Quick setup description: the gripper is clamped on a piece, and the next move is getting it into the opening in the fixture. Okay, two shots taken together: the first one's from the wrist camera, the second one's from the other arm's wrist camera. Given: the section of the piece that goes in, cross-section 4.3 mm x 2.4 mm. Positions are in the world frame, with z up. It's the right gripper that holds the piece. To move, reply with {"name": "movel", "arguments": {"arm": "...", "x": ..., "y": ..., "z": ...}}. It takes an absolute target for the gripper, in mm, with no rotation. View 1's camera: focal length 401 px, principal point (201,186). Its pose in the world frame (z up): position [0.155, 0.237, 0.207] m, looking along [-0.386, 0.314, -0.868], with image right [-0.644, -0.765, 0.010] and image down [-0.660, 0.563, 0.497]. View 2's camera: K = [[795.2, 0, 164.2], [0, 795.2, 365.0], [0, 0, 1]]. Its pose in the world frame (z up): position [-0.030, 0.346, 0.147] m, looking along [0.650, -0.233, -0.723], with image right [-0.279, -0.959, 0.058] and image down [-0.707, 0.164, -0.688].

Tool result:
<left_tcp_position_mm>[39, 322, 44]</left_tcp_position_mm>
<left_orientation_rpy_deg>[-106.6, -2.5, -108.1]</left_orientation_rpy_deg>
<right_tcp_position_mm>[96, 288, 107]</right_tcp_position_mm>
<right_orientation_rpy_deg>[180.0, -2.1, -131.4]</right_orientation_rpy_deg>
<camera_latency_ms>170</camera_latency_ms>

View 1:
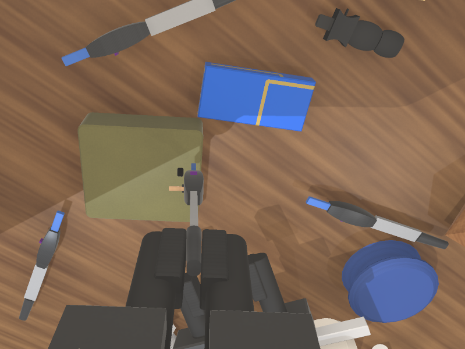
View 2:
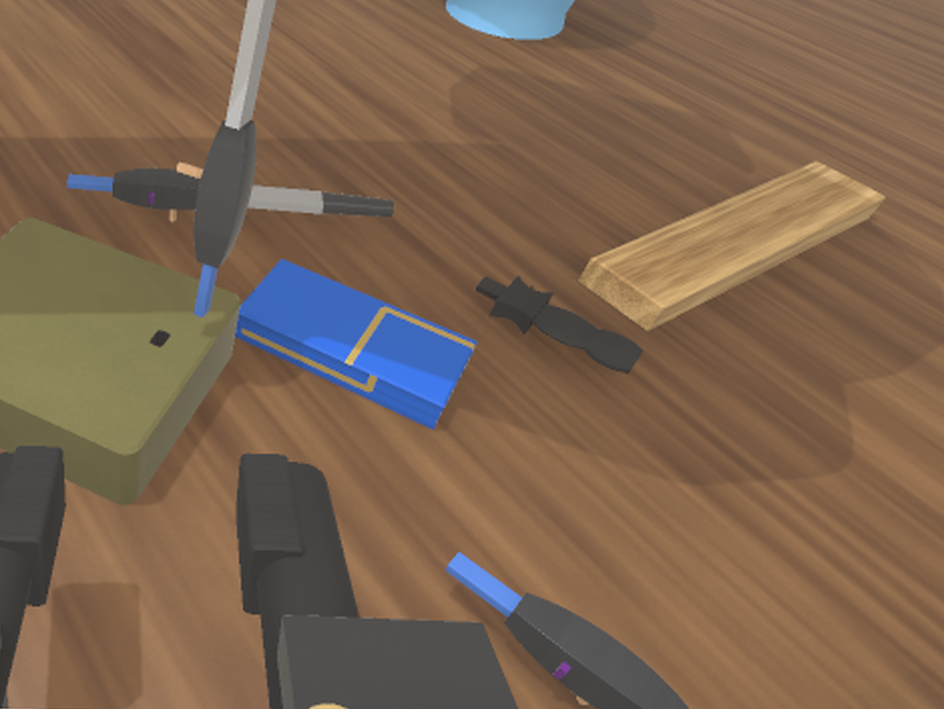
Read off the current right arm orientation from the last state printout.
[180.0, -2.1, -131.4]

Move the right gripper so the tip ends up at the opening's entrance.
{"name": "movel", "arguments": {"arm": "right", "x": 96, "y": 297, "z": 101}}

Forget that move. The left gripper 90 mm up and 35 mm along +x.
{"name": "movel", "arguments": {"arm": "left", "x": 74, "y": 322, "z": 134}}
